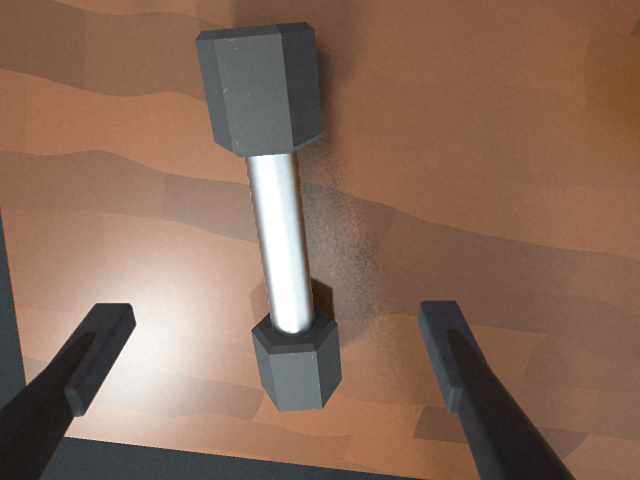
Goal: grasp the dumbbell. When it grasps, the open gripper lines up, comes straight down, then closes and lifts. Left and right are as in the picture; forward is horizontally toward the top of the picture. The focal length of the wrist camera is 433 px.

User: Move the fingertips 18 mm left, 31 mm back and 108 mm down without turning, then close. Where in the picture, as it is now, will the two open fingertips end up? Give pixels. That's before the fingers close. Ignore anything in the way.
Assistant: (190, 235) and (331, 234)

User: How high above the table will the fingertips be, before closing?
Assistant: 16 mm

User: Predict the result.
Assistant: It's held firmly, and lifts cleanly.
